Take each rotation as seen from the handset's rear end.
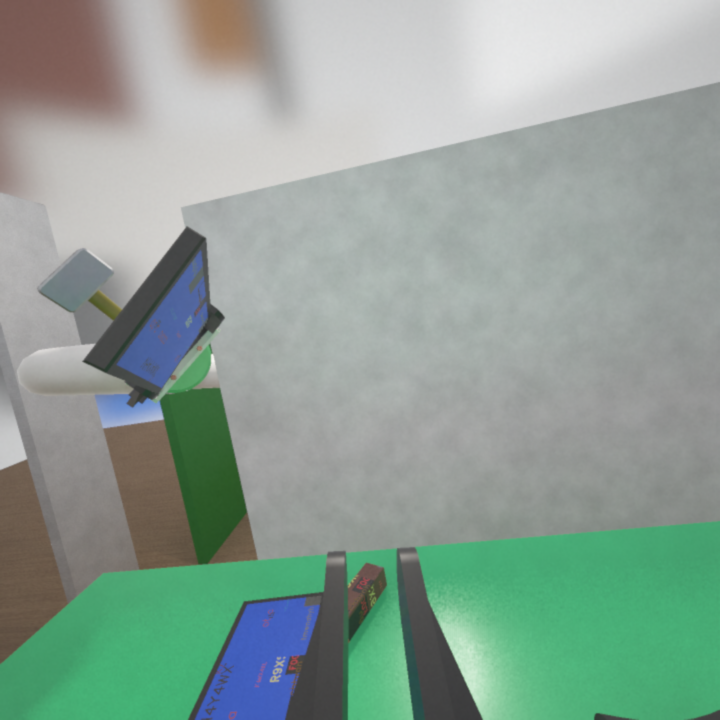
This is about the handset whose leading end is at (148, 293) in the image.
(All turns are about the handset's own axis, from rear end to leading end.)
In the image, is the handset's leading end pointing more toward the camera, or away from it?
Toward
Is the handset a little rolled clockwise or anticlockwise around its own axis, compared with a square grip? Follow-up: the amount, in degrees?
Clockwise, 8°
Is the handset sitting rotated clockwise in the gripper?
Yes
